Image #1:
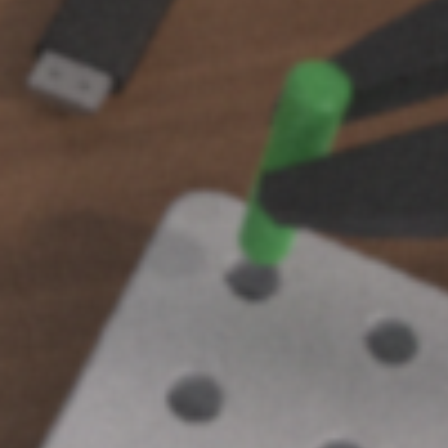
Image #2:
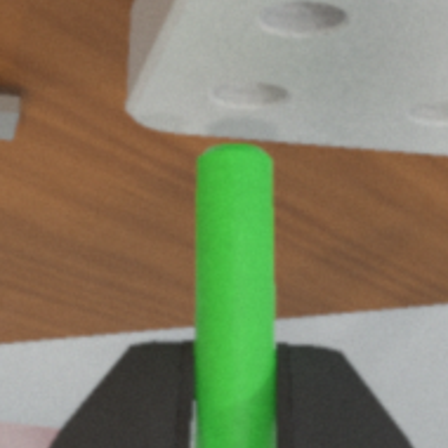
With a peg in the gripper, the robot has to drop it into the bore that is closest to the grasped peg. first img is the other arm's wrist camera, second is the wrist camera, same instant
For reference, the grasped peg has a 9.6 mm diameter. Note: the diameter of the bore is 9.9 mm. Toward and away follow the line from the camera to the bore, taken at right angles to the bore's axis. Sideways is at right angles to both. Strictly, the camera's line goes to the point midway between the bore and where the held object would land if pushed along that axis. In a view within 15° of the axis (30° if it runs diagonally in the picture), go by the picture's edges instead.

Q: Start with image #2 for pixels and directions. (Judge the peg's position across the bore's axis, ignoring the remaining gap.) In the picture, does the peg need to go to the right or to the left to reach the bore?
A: It needs to go to the right.

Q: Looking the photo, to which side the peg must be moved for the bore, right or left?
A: Right
